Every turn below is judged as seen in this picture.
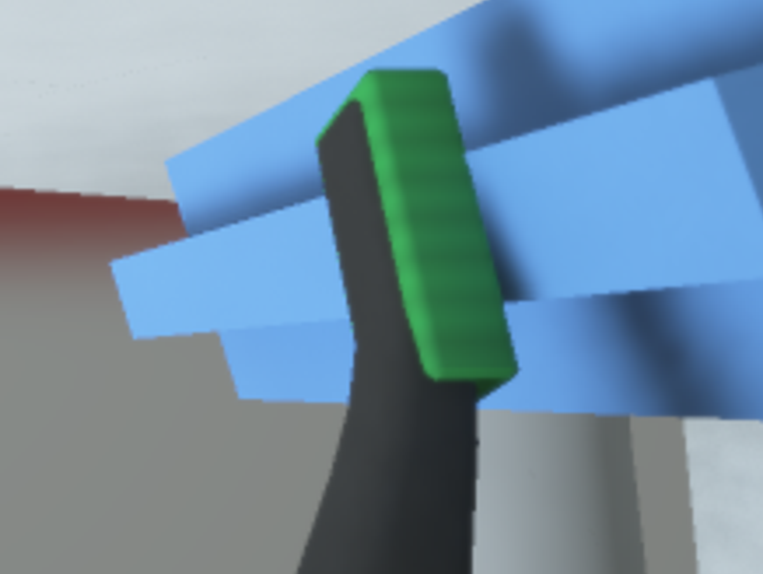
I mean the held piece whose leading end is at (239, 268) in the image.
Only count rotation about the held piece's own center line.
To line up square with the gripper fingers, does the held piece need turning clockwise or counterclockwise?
Clockwise
